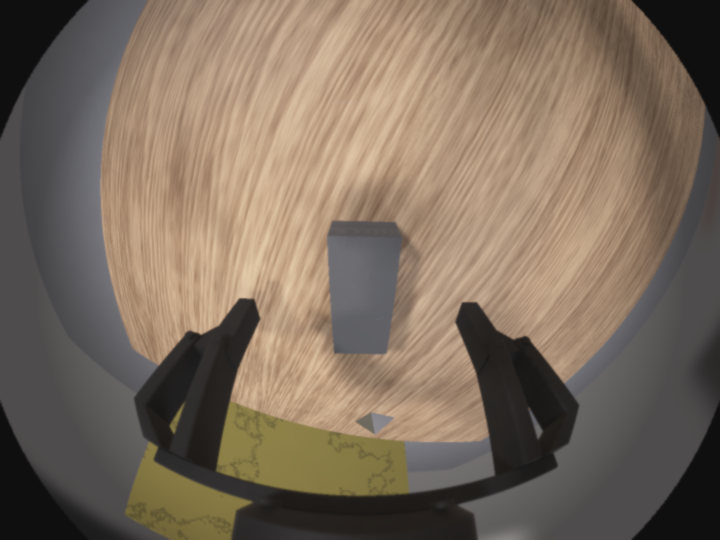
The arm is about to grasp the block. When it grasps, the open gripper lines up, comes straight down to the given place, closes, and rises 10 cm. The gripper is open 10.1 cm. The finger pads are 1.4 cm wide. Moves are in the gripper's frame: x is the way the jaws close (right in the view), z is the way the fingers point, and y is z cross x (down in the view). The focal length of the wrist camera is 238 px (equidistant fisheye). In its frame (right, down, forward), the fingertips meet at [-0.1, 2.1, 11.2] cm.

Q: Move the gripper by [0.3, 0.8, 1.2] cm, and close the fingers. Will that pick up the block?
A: No
